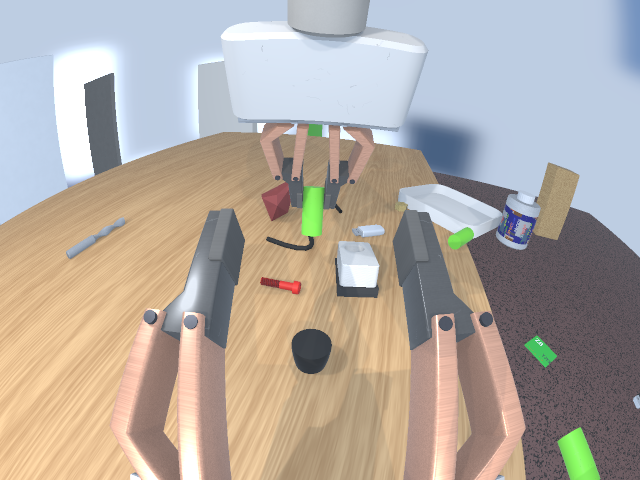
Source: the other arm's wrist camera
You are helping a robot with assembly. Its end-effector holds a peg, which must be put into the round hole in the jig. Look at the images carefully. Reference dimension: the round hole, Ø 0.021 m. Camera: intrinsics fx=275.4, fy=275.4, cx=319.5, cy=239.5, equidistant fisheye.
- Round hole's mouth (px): (354, 248)
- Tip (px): (311, 233)
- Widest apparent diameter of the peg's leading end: 20 px
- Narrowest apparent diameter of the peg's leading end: 5 px
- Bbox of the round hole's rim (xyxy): [344, 244, 364, 252]
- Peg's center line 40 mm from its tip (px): (313, 193)
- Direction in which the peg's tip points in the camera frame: [-0.06, 0.96, 0.26]
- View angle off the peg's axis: 75.9 deg
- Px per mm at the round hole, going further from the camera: 0.4
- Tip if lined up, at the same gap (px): (355, 234)
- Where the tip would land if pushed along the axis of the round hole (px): (310, 247)
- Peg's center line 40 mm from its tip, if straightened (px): (313, 194)
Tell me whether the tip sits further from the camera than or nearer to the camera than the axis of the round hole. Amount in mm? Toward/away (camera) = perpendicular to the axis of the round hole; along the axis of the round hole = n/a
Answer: Hard to tell from this view: somewhere between 12.0 mm nearer and 0.0 mm. I'd look again from closer, or from another side.
